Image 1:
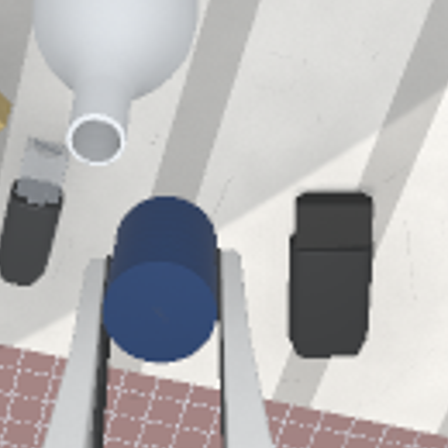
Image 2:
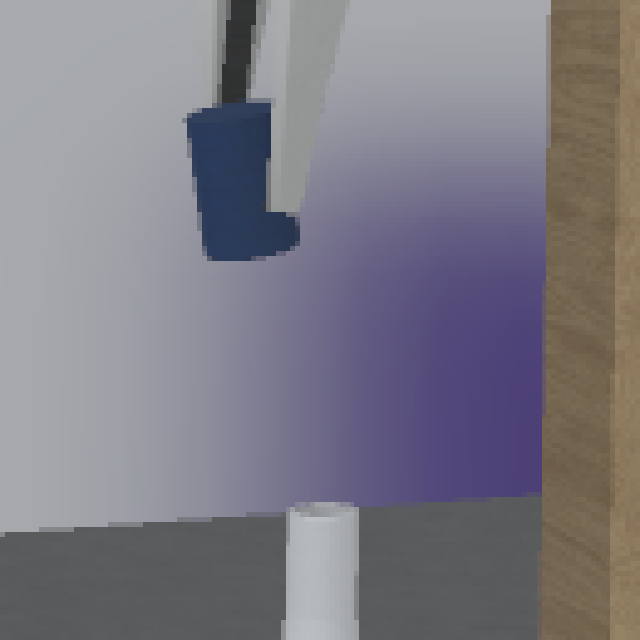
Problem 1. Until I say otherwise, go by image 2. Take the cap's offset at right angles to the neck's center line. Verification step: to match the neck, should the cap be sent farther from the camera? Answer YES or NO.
NO

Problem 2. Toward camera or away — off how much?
8 mm away from the camera.

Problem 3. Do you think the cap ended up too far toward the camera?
No

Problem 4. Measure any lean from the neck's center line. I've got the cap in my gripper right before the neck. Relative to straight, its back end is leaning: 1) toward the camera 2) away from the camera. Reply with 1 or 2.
1

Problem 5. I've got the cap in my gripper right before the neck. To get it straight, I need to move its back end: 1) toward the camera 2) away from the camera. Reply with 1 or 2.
2

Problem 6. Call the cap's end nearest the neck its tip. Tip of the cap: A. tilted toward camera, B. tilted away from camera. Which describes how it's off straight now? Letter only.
B

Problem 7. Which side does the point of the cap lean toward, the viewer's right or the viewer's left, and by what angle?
The viewer's right, 8°

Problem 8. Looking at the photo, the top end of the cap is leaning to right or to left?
left

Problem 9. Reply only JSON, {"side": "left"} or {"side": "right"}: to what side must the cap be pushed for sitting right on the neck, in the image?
{"side": "right"}

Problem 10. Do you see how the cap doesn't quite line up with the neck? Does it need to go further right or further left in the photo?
It needs to go further right.

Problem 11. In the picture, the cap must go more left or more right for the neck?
More right
